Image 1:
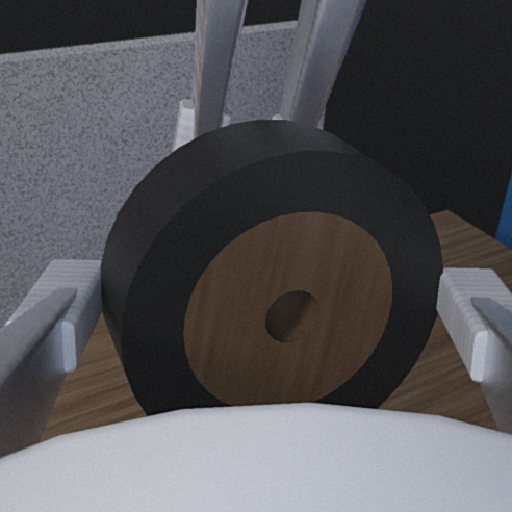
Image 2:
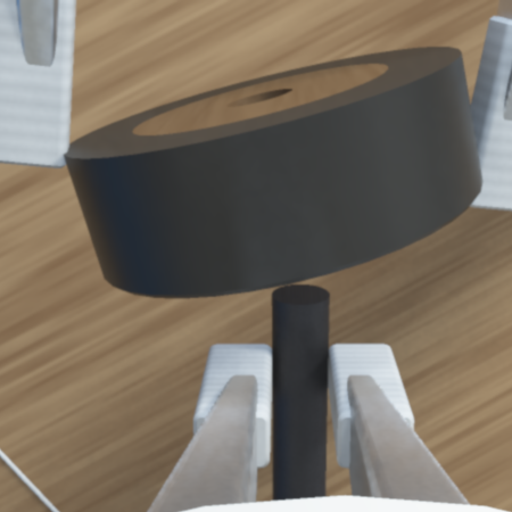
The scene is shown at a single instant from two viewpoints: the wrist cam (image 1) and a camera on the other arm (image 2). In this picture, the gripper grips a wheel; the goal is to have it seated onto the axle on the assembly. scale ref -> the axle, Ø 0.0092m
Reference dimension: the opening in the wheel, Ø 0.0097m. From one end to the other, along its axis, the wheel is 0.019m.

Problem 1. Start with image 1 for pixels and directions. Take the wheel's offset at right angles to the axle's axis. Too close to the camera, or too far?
Too close.
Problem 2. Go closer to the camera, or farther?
Farther.
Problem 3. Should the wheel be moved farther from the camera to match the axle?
Yes
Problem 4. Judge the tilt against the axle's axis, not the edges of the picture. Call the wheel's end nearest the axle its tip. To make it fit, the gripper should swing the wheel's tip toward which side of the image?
Right
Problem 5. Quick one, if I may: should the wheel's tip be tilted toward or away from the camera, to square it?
Away
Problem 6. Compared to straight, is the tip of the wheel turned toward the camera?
Yes
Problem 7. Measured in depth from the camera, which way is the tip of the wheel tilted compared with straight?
Toward the camera
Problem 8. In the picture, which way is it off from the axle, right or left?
right
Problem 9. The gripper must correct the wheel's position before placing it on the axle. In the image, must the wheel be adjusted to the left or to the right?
To the left
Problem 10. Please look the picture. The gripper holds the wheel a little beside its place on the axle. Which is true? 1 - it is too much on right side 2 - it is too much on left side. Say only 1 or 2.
1
